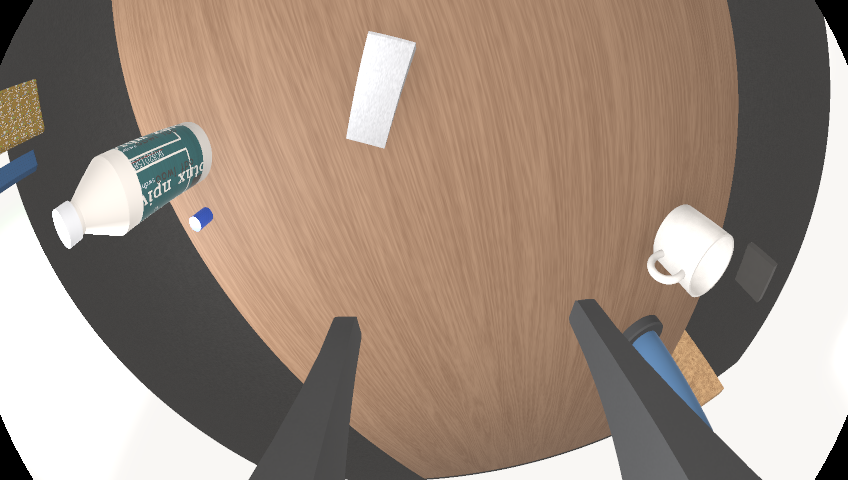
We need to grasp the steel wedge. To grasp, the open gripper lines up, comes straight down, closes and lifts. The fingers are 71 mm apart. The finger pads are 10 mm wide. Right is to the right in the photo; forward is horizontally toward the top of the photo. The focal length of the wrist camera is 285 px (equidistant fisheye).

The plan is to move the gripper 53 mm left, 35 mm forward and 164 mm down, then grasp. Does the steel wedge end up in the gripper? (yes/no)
no

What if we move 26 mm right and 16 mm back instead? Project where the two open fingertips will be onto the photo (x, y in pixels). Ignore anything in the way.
(437, 355) and (610, 332)

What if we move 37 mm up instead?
(339, 433) and (617, 401)

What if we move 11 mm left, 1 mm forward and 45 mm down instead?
(352, 249) and (510, 240)

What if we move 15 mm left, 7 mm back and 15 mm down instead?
(330, 307) and (517, 298)

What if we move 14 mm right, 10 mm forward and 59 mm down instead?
(406, 215) and (550, 209)

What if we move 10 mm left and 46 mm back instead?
(354, 392) and (516, 384)

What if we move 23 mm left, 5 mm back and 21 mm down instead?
(314, 292) and (494, 285)
